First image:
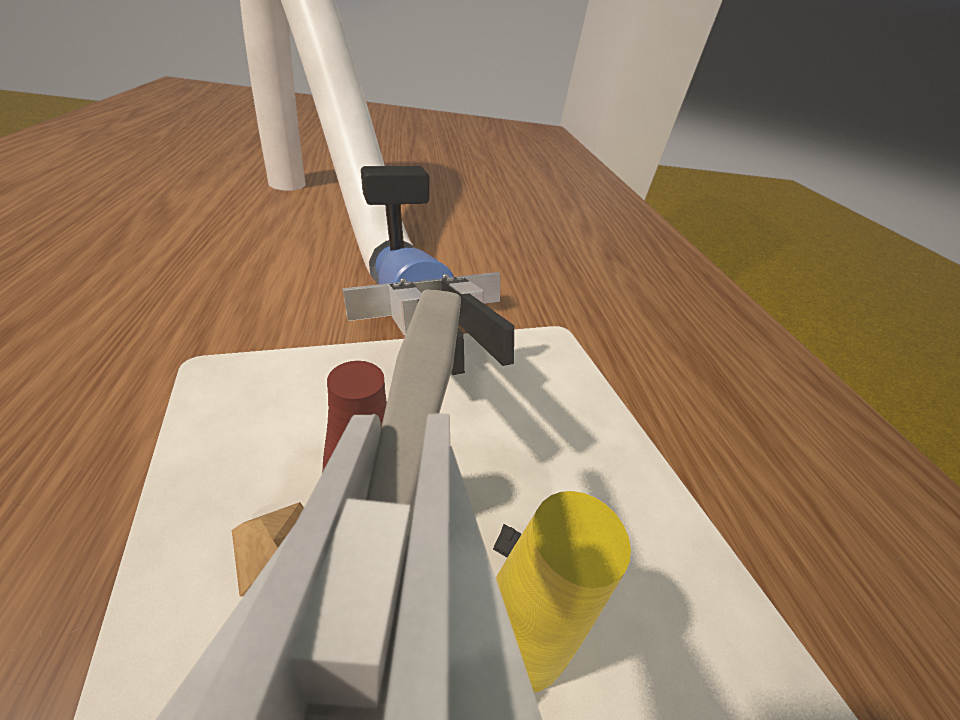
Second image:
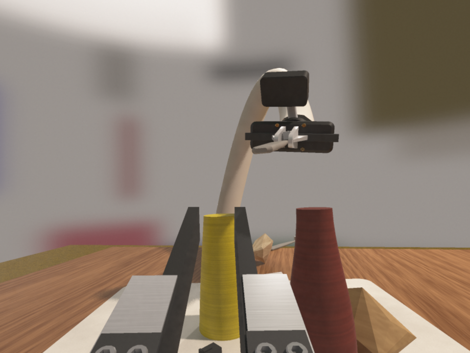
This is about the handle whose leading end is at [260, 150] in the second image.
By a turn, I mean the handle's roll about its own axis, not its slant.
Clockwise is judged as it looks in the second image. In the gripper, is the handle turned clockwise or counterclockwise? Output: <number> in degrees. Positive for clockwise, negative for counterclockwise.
-7
